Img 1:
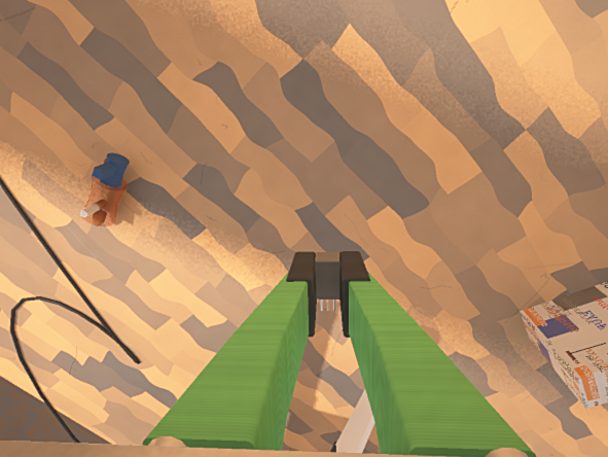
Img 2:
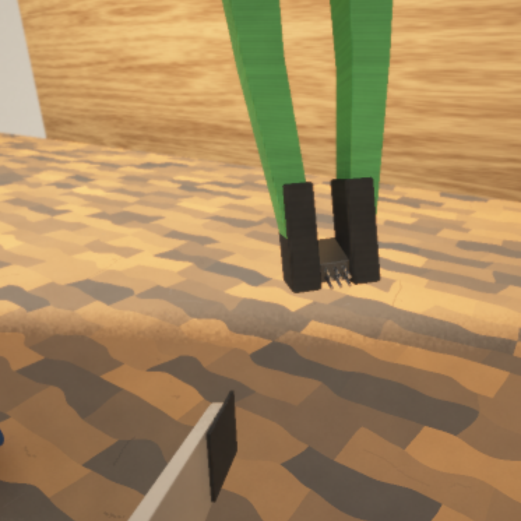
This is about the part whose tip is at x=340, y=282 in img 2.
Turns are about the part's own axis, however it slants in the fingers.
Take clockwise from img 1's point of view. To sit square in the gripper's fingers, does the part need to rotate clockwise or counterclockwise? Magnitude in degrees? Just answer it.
counterclockwise, 1.4°
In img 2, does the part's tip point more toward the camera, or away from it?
toward
